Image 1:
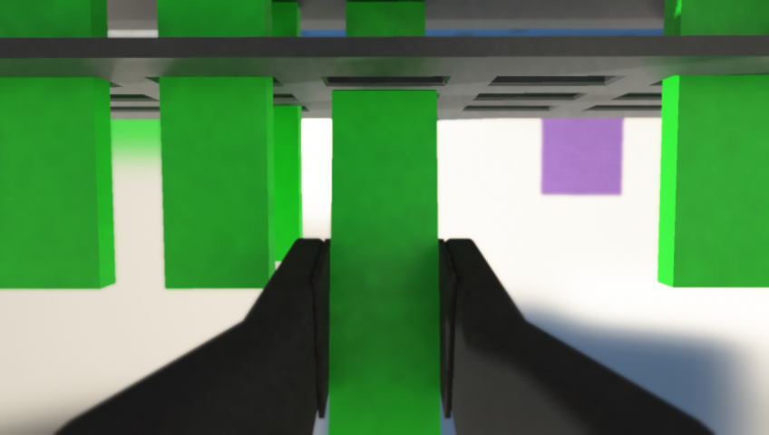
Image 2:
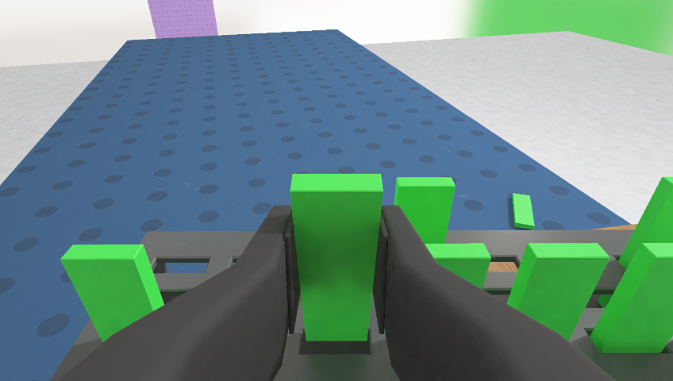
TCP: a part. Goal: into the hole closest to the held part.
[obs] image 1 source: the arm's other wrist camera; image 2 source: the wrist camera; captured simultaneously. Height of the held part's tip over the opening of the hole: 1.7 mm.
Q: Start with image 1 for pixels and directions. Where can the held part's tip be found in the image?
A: (384,94)
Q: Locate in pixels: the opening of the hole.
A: (385,81)
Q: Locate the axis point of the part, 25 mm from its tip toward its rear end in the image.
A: (384,254)
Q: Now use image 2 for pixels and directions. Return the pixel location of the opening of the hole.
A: (335,341)
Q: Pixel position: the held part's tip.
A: (336,332)
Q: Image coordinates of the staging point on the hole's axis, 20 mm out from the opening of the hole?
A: (335,287)
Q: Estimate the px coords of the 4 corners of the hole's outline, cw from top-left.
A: (302,330), (368,330), (370,352), (300,353)
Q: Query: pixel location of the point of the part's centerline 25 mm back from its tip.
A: (336,276)
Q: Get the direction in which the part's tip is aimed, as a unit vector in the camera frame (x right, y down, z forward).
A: [0.00, 0.75, 0.67]
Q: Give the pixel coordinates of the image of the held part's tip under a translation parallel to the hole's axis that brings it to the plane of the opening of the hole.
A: (336,336)
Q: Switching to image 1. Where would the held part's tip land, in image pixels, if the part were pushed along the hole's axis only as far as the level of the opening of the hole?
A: (384,83)
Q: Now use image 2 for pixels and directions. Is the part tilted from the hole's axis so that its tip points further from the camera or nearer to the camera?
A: further
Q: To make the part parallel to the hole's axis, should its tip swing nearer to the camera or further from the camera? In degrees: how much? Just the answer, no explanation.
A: nearer, 9 degrees
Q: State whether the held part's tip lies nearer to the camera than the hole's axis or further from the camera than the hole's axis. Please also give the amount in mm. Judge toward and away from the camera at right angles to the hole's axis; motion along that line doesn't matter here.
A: further, 1.4 mm
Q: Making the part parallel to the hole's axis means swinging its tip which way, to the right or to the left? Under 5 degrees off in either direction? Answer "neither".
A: neither
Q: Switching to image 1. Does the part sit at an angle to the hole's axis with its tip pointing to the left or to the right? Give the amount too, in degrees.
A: 0 degrees
